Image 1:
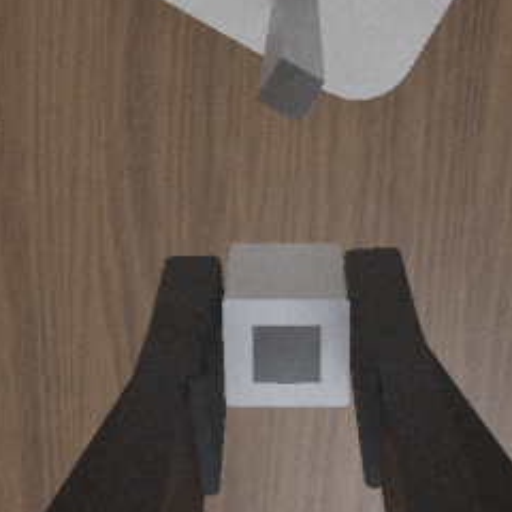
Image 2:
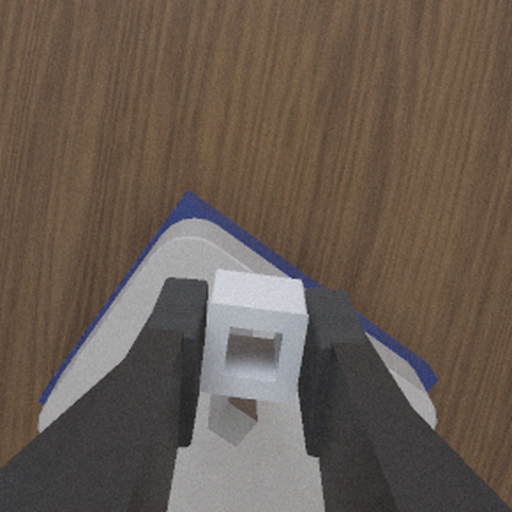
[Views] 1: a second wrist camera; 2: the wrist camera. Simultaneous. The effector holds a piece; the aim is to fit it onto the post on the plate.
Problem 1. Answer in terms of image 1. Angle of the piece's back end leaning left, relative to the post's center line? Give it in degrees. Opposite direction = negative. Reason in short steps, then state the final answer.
Leading end at [285, 292]
10 mm back along its center line: [286, 329]
If it were straight, that would be at [284, 332]
The difference has a component of 1.6 px right
At about 8.76 px/mm, that's 1.6 / 8.76 = 0.2 mm
Its back end leans asin(0.2 / 10) = 1° that way, so its leading end points left
Answer: -1
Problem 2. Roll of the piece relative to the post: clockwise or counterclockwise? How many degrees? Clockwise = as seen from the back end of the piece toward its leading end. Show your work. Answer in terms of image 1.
Across its leading end, its midline runs from [230, 292] to [340, 292]
Matched to the post, that would run from [237, 268] to [333, 315]
So it's rolled about 29° counterclockwise
Answer: 29° counterclockwise
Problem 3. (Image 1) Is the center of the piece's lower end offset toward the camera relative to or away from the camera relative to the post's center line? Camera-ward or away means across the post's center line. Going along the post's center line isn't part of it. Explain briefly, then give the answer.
Image 1: leading end at [285, 292], post at [290, 90]
Image 2: leading end at [253, 314], post at [232, 425]
Let g be the gap along the axis, d the offset away from image 1's camera, and s the offset to the right in image 1
s ≈ 0.3 mm
In image 1 it looks 25.2 mm out along the axis: 0.27 g + 0.96 d = 25.2
In image 2 it looks -17.4 mm out along the axis: 0.43 g - 0.89 d - 0.12 s = -17.4
Solving: g = 8.8 mm, d = 23.8 mm
Answer: away
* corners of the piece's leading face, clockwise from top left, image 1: [229, 242], [341, 242], [339, 340], [231, 339]
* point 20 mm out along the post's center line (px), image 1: [288, 142]
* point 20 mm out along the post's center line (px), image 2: [231, 480]
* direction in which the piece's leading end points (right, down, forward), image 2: [0.01, -0.25, 0.97]
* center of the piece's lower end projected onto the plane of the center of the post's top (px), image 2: [252, 298]
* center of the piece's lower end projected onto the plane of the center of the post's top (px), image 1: [286, 261]
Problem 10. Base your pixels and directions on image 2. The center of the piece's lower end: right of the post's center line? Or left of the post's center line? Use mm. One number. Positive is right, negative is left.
3.7
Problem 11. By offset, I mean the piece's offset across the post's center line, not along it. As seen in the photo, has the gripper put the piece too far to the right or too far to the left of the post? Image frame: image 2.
It has put it too far to the right.
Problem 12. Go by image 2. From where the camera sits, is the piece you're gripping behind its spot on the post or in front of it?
In front
